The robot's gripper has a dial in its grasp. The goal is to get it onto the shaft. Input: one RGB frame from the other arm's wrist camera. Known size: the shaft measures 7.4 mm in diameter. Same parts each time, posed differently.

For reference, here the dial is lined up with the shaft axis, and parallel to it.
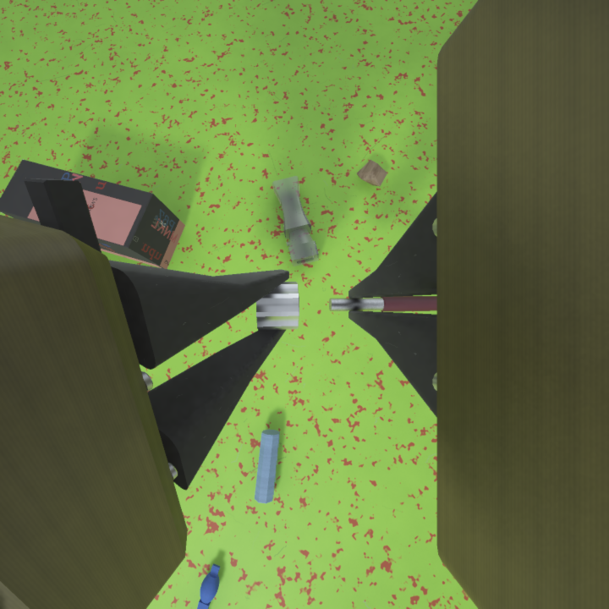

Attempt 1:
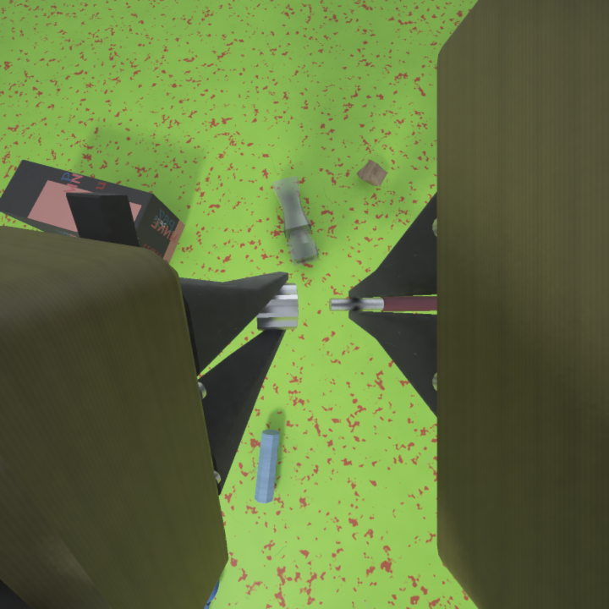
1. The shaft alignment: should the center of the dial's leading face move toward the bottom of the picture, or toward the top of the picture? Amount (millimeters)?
0 mm
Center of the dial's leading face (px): (295, 306)
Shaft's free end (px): (330, 304)

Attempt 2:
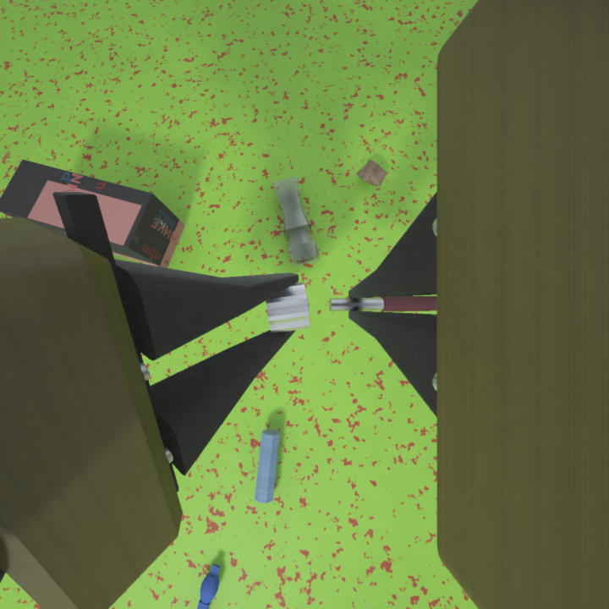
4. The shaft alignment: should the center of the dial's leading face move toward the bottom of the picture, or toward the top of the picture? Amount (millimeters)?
0 mm
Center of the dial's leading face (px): (306, 305)
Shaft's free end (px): (330, 304)

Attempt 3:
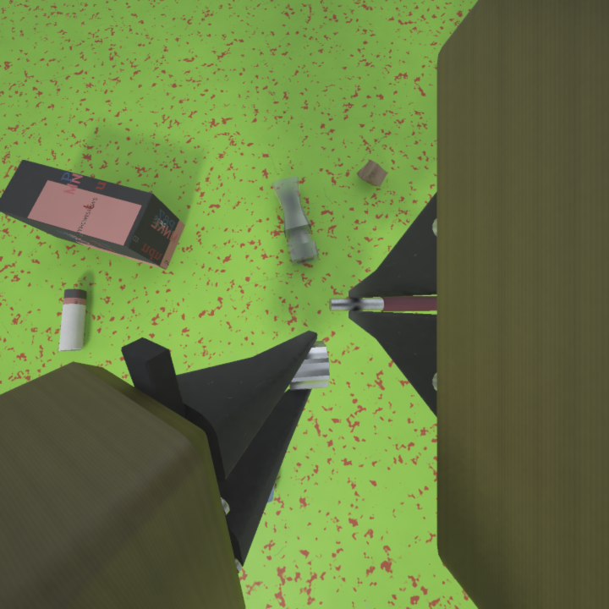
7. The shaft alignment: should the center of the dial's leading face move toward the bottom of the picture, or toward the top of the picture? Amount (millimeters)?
33 mm up
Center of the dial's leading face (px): (325, 363)
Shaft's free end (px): (330, 304)

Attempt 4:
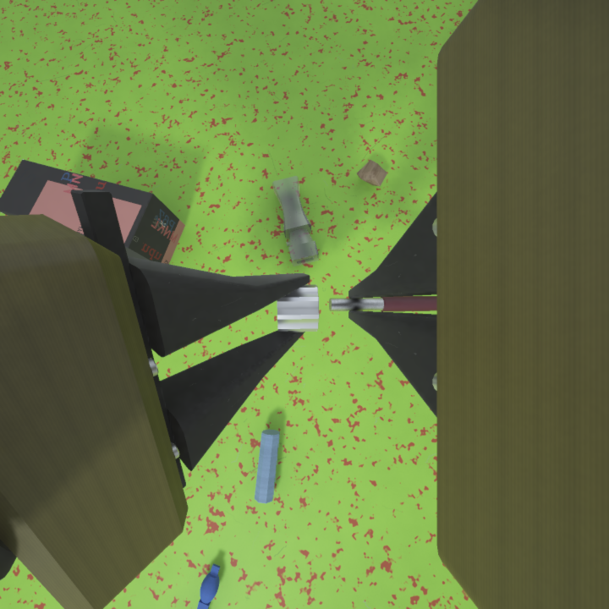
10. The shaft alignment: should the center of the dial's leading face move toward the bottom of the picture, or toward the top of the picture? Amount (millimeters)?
2 mm up
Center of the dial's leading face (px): (316, 307)
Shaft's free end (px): (330, 304)

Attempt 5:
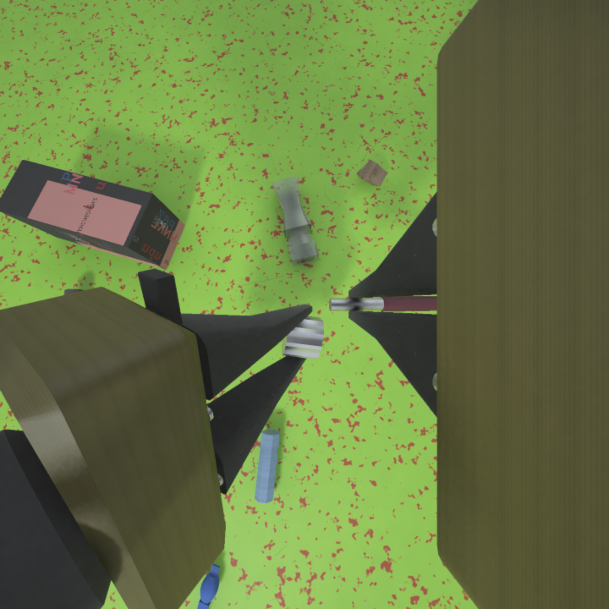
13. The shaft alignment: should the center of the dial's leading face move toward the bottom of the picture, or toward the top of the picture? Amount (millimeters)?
20 mm up
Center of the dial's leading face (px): (318, 338)
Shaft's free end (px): (330, 304)

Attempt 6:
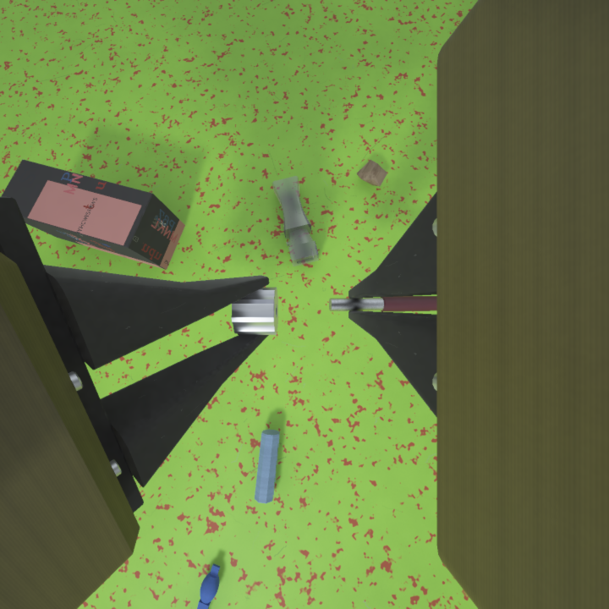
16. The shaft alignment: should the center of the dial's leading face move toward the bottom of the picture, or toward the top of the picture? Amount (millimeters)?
3 mm up
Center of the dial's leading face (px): (276, 310)
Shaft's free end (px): (330, 304)

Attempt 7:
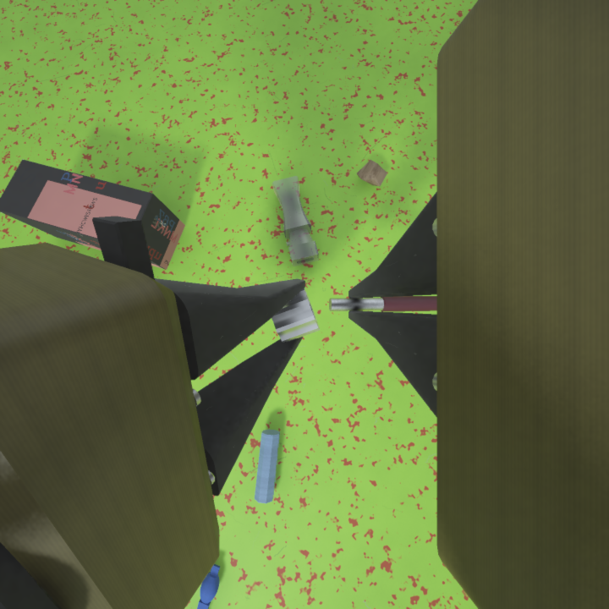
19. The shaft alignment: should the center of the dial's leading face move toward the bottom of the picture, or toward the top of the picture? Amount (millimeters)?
2 mm up
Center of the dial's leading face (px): (312, 308)
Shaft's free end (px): (330, 304)
